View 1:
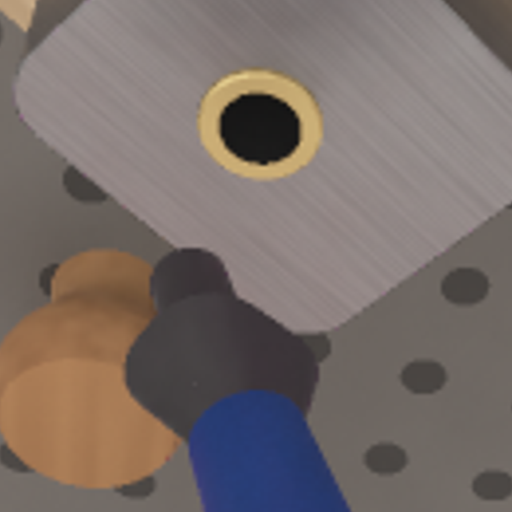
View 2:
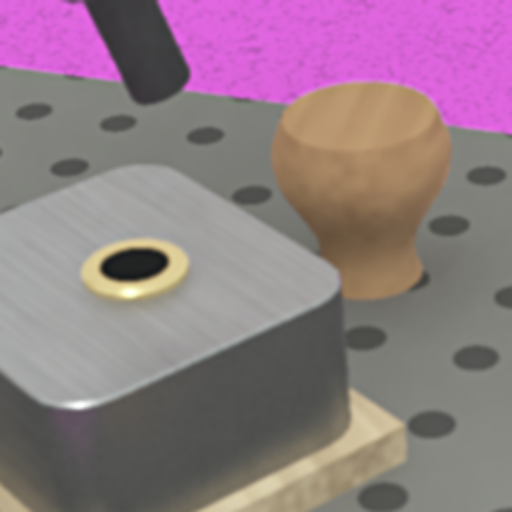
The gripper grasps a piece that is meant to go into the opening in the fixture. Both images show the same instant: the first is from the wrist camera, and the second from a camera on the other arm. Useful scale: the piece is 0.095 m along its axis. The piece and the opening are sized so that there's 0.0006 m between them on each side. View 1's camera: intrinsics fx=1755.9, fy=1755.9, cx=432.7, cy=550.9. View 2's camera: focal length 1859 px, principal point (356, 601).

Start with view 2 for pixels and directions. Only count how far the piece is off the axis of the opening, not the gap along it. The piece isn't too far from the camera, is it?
Yes, it is.
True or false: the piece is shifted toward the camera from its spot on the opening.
False
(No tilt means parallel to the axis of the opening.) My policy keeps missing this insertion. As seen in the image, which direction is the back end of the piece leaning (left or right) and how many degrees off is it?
Left, 18 degrees
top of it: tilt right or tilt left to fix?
right
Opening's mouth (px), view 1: (260, 129)
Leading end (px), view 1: (187, 279)
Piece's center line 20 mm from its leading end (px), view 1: (226, 381)
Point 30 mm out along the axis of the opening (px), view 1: (243, 282)
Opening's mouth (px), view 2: (134, 264)
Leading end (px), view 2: (162, 86)
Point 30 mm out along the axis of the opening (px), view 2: (103, 66)
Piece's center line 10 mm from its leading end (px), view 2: (130, 22)
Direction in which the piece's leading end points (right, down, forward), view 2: [0.36, 0.68, 0.64]
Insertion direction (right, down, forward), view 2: [0.06, 0.76, 0.64]
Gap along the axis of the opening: 25.5 mm
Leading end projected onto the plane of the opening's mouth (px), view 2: (185, 252)
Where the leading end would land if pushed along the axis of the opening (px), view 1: (205, 151)
